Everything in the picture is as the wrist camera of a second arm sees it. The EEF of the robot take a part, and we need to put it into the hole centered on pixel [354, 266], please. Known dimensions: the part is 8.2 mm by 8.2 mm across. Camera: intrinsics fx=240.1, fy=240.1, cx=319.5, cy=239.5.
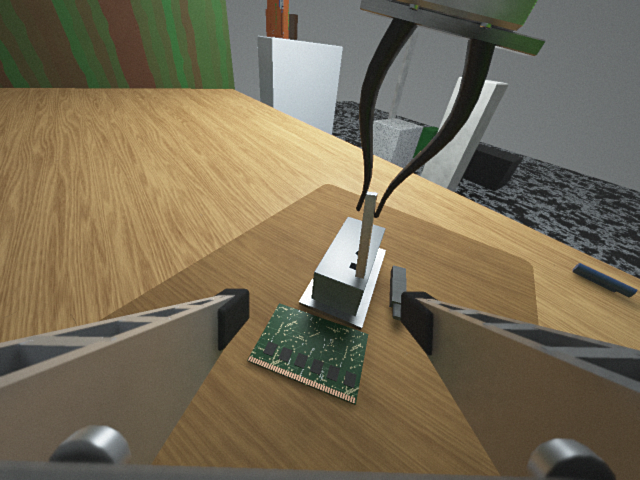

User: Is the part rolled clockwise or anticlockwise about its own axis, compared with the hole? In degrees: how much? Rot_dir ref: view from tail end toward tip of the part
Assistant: Can't tell exactly from this view: somewhere between 10° clockwise and 30° anticlockwise. I'd look again from closer, or from another side.

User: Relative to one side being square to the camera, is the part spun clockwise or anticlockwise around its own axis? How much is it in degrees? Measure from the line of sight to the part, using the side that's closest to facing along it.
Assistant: Hard to tell from this view: somewhere between 35° clockwise and 5° anticlockwise. I'd look again from closer, or from another side.

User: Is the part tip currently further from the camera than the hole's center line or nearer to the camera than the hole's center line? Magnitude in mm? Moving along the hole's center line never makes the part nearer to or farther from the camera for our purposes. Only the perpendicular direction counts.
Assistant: Nearer, 11 mm

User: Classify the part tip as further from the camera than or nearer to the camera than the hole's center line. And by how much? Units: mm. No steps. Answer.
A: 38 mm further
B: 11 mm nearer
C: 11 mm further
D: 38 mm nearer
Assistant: B

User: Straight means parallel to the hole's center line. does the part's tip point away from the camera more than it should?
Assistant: no

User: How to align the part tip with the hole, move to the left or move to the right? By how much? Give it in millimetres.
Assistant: Left, 8 mm

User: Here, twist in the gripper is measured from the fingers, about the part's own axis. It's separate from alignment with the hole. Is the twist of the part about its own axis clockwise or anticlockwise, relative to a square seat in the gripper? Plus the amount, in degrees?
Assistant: Hard to tell from this view: probably between 31° clockwise and 10° anticlockwise. A closer look or another angle would help.
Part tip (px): (360, 275)
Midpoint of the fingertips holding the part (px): (367, 212)
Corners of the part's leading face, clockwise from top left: (356, 272), (365, 274), (363, 278), (354, 276)
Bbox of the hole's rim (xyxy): [349, 262, 359, 270]
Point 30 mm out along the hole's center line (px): (360, 242)
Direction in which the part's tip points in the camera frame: [-0.04, 0.90, 0.44]
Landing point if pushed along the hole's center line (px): (359, 276)
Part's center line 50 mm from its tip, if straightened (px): (373, 232)
